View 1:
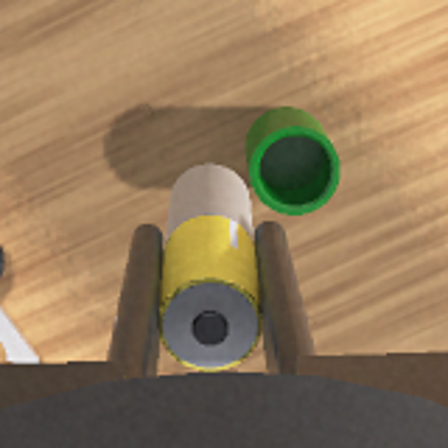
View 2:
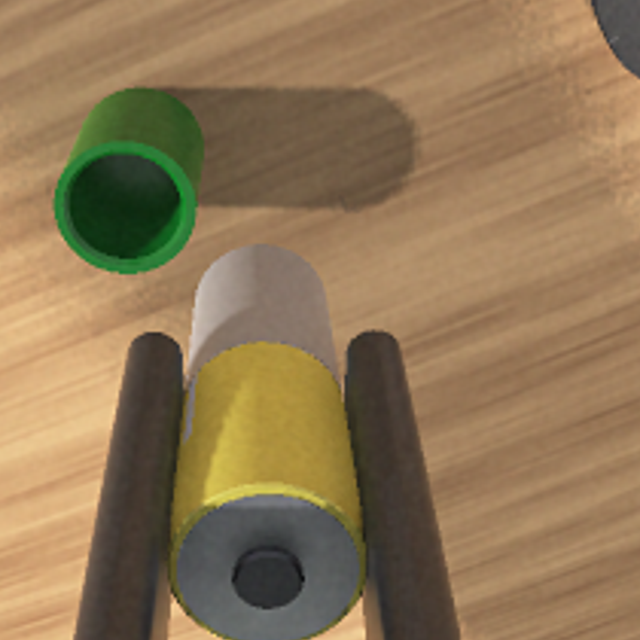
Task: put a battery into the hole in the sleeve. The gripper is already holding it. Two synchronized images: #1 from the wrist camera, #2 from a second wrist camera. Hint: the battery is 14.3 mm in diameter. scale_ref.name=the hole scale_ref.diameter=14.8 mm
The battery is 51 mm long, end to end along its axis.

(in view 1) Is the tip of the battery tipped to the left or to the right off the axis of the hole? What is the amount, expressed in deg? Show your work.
Tip at (209, 201)
50 mm back along its center line: (210, 326)
If it were straight, that would be at (212, 296)
The difference has a component of 2.5 px to the left
At about 7.41 px/mm, that's 2.5 / 7.41 = 0.3 mm
Its tail end leans asin(0.3 / 50) = 0° that way
Answer: 0°
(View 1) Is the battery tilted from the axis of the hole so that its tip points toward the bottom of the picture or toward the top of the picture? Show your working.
Tip at (209, 201)
50 mm back along its center line: (210, 326)
If it were straight, that would be at (212, 296)
The difference has a component of 30.8 px toward the bottom of the picture
At about 6.94 px/mm, that's 30.8 / 6.94 = 4.4 mm
Its tail end leans asin(4.4 / 50) = 5° that way, so its tip points toward the top of the picture
Answer: up
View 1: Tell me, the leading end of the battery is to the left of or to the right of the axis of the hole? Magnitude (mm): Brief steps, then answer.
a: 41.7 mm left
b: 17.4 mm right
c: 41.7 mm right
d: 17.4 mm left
Tip at (209, 201), hole at (295, 171)
Gap along the axis ≈ 25.7 mm
Pushed straight in, it lands at (208, 169)
Its miss has a component of 86.7 px to the left
Scale that way ≈ 4.97 px/mm
Offset = 86.7 / 4.97 = 17.4 mm
Answer: d
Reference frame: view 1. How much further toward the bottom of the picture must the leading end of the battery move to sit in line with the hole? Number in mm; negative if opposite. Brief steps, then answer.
Tip at (209, 201), hole at (295, 171)
Gap along the axis ≈ 25.7 mm
Pushed straight in, it lands at (208, 169)
Its miss has a component of 2.4 px toward the top of the picture
Scale that way ≈ 4.84 px/mm
Offset = 2.4 / 4.84 = 0.5 mm
Answer: 0.5
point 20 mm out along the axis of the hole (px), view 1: (304, 196)
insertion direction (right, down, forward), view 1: [-0.02, -0.32, 0.95]
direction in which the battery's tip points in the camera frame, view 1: [-0.01, -0.40, 0.91]
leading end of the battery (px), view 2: (261, 305)
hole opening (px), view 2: (124, 209)
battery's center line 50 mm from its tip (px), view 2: (267, 572)
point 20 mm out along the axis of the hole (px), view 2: (106, 276)
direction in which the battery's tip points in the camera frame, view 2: [-0.02, -0.35, 0.94]
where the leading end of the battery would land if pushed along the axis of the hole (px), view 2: (260, 213)
